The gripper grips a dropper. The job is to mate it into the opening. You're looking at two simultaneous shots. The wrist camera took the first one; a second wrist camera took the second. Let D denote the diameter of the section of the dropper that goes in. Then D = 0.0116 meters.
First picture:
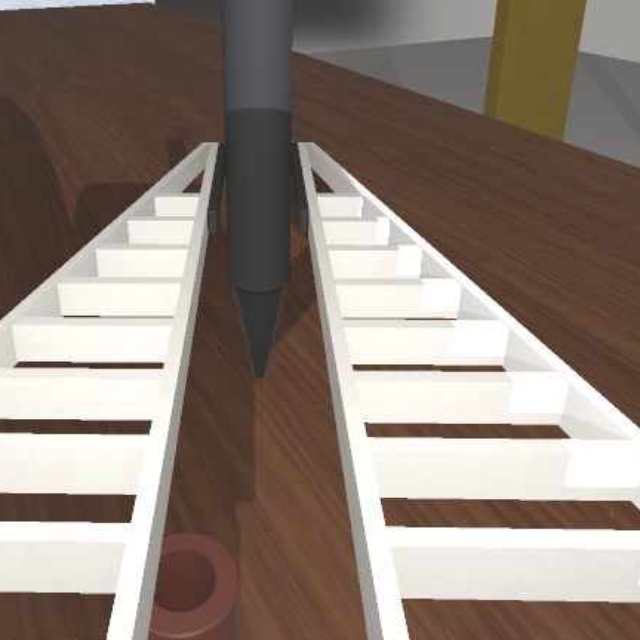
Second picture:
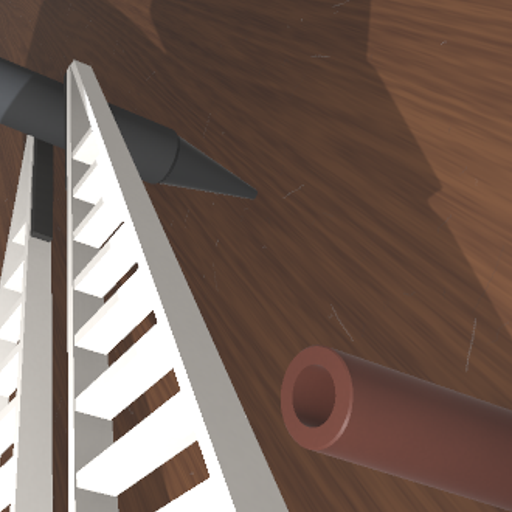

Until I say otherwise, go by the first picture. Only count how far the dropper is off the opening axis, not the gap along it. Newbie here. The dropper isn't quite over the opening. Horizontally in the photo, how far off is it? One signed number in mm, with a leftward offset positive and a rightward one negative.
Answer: -16 mm
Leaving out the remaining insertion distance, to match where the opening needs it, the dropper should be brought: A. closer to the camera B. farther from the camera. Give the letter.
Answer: A
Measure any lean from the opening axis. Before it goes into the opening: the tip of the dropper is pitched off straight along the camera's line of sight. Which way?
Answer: Toward the lens
